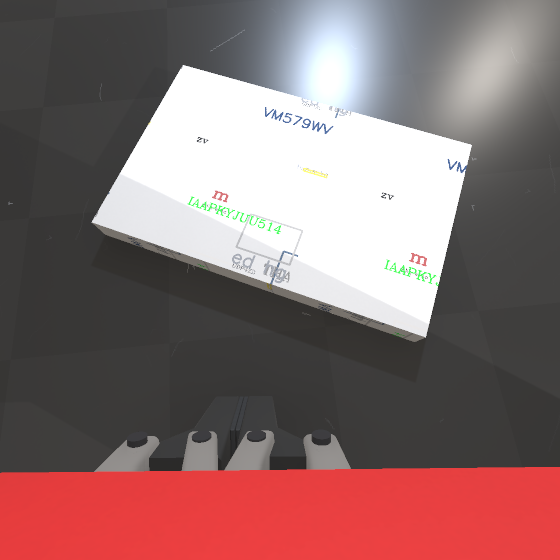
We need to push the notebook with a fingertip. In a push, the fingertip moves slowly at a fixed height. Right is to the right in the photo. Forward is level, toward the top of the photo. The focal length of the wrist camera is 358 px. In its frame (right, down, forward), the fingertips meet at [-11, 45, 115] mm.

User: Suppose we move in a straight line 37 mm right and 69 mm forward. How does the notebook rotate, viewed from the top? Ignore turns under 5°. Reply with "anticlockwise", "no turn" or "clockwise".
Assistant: anticlockwise

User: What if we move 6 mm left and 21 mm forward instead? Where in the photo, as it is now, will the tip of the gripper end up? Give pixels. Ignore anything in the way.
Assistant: [227, 354]
